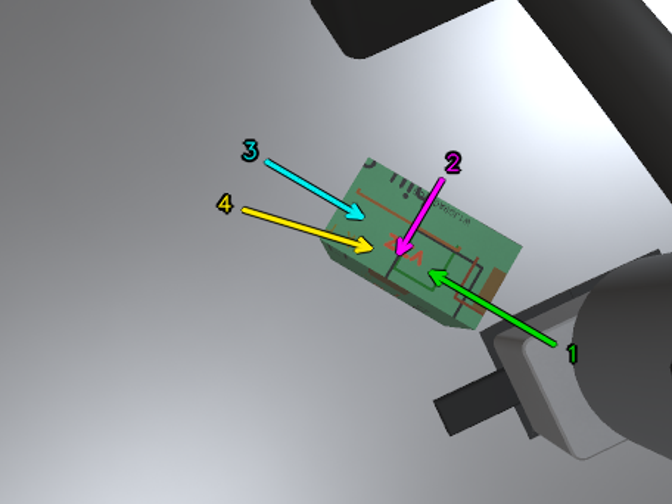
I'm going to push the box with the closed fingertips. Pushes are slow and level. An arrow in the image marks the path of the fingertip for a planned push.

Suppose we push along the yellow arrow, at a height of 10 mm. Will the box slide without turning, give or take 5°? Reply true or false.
true
